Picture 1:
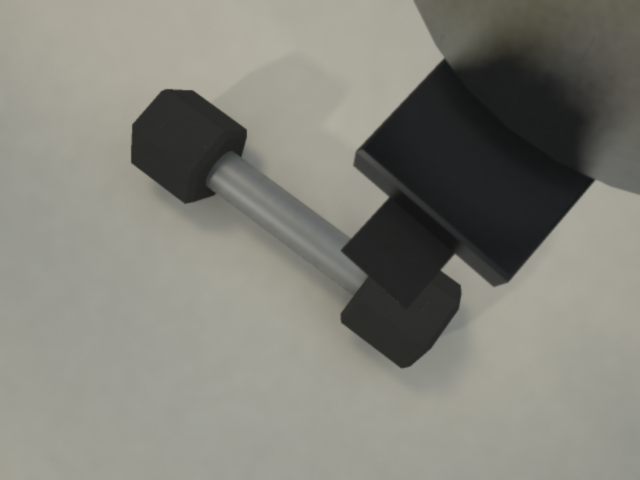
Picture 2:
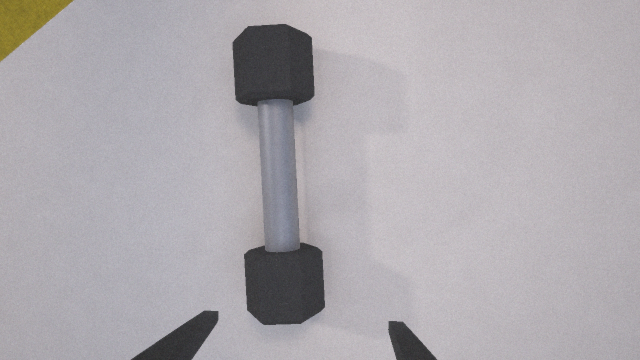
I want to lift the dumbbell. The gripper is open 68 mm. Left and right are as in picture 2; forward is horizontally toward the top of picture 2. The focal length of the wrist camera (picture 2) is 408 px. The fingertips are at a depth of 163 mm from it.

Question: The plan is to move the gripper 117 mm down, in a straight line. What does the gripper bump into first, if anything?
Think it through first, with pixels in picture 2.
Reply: Path of the gripper's tip: (302, 320) to (316, 255)
Height above the table: 140 mm to 23 mm
After 94 mm, a finger hits the dumbbell at (257, 264).
Answer: The dumbbell

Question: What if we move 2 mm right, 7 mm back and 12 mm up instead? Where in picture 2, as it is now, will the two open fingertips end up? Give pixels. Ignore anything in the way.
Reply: (214, 344) and (396, 355)

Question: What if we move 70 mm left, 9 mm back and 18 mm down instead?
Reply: (77, 318) and (226, 327)

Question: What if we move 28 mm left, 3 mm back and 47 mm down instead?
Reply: (191, 288) and (322, 295)

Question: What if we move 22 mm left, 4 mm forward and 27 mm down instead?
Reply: (189, 286) and (333, 294)

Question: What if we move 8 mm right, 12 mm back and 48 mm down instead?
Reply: (259, 305) and (391, 312)

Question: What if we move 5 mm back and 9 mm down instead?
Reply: (224, 320) and (385, 329)
